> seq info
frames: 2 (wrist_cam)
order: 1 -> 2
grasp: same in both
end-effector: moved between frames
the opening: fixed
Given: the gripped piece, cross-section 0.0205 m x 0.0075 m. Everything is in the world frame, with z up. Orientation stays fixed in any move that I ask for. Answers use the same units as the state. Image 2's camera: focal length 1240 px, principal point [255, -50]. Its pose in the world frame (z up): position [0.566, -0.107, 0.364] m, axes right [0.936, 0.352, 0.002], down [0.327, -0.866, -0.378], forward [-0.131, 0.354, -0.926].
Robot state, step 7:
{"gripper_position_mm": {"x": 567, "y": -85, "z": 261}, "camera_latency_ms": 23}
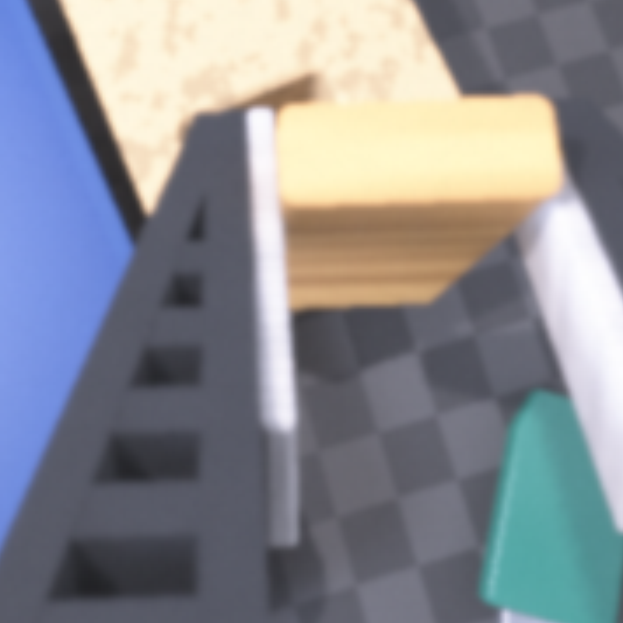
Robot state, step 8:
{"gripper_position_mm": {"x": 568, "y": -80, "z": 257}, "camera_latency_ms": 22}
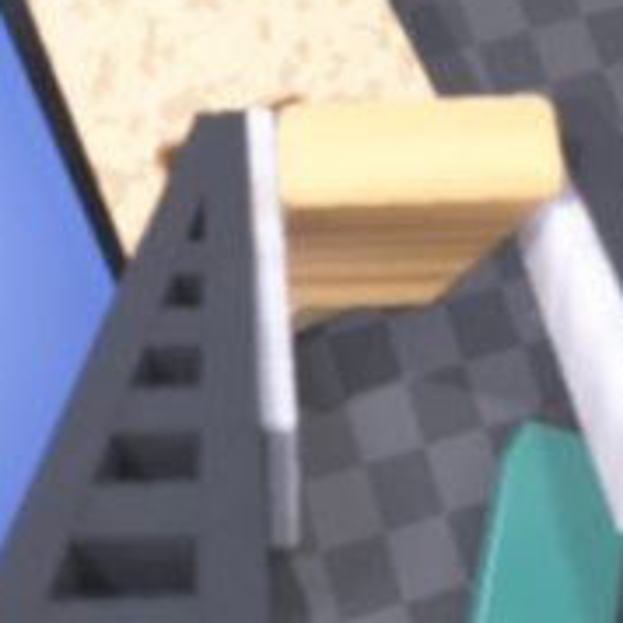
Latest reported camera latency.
22 ms
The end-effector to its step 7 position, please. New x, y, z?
{"x": 567, "y": -85, "z": 261}
